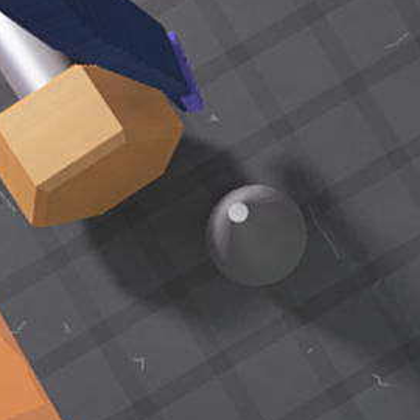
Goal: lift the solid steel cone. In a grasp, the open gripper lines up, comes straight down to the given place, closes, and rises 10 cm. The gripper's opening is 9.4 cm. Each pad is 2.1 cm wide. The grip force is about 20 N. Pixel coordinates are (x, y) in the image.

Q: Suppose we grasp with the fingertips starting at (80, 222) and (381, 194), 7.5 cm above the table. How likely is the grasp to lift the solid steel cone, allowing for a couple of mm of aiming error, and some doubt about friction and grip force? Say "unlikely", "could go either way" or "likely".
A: unlikely
